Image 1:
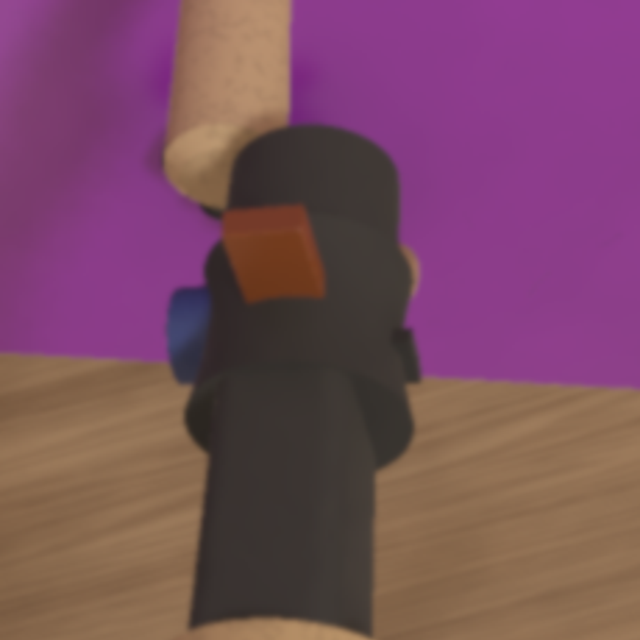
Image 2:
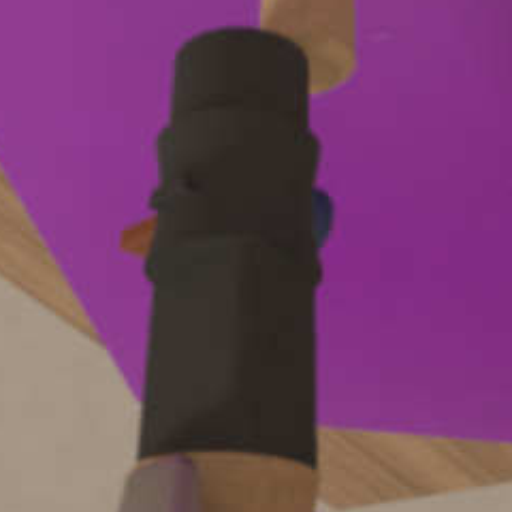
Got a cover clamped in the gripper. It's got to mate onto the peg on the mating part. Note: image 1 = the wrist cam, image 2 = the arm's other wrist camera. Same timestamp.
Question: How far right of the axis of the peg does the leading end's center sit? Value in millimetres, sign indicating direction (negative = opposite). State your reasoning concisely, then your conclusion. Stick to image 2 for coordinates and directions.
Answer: Leading end at (241, 64), peg at (305, 74)
Gap along the axis ≈ 3.4 mm
Pushed straight on, it lands at (243, 45)
Its miss has a component of 63.9 px left
Scale that way ≈ 6.78 px/mm
Offset = 63.9 / 6.78 = 9.4 mm
Answer: -9.4

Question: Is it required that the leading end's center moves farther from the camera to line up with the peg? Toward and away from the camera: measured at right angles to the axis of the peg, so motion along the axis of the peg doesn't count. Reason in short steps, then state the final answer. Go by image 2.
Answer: Image 2: leading end at (241, 64), peg at (305, 74)
Image 1: leading end at (315, 179), peg at (224, 179)
Let g be the gap along the axis, d the offset away from image 2's camera, and s the offset to the right in image 2
s ≈ -9.4 mm
In image 2 it looks -1.0 mm out along the axis: 0.81 g + 0.58 d + 0.02 s = -1.0
In image 1 it looks -0.5 mm out along the axis: 0.76 g - 0.34 d + 0.55 s = -0.5
Solving: g = 3.4 mm, d = -6.1 mm
Answer: Yes

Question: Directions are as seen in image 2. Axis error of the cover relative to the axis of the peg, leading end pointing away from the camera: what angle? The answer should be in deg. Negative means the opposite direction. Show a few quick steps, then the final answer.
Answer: If it were straight, the cover would be seen about 54° from end-on
It's seen about 56° from end-on
Its rear end leans 56 - 54 = 2° farther from the camera, so its leading end points closer to the camera
Answer: -2

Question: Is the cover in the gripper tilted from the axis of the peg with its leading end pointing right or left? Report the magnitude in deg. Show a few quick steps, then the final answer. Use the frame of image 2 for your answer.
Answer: Leading end at (241, 64)
50 mm back along its center line: (226, 435)
If it were straight, that would be at (212, 429)
The difference has a component of 13.9 px right
At about 8.94 px/mm, that's 13.9 / 8.94 = 1.6 mm
Its rear end leans asin(1.6 / 50) = 2° that way, so its leading end points left
Answer: Left, 2°
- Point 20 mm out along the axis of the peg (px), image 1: (216, 322)
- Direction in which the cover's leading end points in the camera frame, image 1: [0.05, -0.68, 0.73]
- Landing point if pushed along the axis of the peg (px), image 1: (314, 157)
